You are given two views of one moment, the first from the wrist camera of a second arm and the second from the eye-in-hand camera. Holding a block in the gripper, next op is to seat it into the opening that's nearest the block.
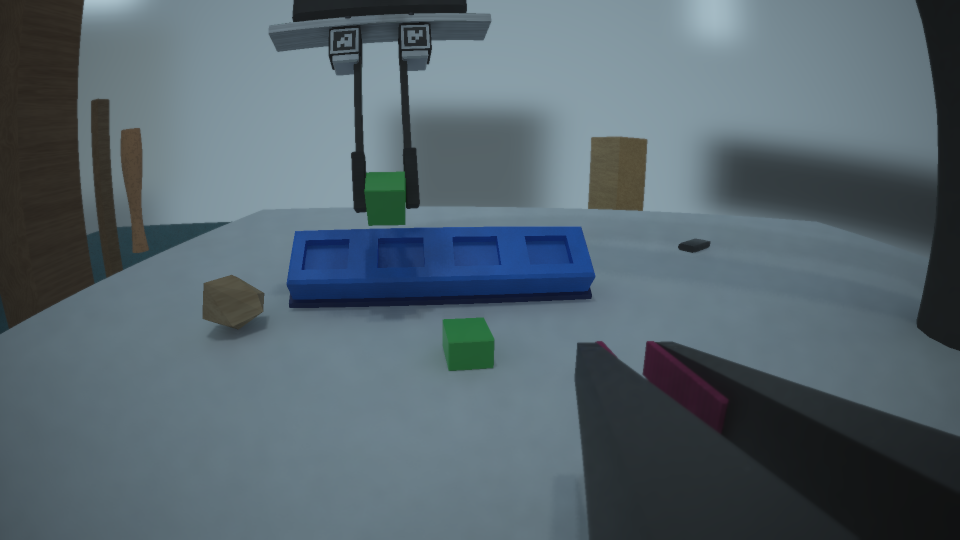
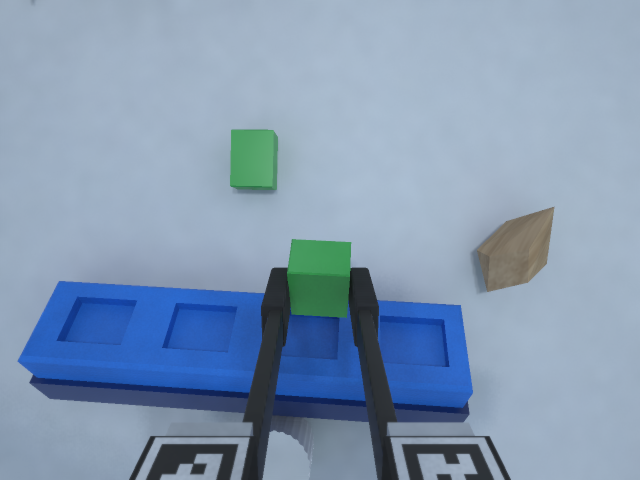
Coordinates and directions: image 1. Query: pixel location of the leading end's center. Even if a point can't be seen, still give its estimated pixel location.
(387, 216)
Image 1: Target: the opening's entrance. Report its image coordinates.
(400, 252)
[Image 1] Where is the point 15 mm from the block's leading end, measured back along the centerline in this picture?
(386, 196)
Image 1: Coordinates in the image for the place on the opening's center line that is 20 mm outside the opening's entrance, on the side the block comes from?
(399, 229)
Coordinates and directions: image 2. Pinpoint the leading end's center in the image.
(320, 300)
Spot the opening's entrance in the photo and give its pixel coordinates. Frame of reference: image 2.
(306, 333)
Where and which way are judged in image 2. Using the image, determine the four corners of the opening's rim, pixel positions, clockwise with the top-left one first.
(277, 309), (339, 312), (337, 359), (270, 355)
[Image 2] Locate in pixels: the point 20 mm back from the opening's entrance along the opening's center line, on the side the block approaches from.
(304, 308)
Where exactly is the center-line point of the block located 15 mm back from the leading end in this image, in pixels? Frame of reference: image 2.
(320, 275)
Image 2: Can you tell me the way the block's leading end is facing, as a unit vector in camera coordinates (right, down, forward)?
[0.01, 0.63, 0.78]
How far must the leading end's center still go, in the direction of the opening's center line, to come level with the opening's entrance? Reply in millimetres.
29 mm
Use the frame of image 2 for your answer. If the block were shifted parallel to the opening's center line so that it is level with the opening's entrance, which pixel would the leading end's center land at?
(320, 338)
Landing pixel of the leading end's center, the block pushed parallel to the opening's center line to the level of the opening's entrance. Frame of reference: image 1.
(390, 249)
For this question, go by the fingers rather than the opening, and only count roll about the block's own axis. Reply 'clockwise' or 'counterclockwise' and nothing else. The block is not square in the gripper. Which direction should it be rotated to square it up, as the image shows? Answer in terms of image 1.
counterclockwise
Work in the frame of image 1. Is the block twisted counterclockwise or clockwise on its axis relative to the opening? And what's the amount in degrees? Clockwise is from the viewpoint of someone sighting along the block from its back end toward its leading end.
0°
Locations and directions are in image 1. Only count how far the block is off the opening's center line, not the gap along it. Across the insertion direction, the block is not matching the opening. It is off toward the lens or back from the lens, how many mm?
Back from the lens, 2 mm.
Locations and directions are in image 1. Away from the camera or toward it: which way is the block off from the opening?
away
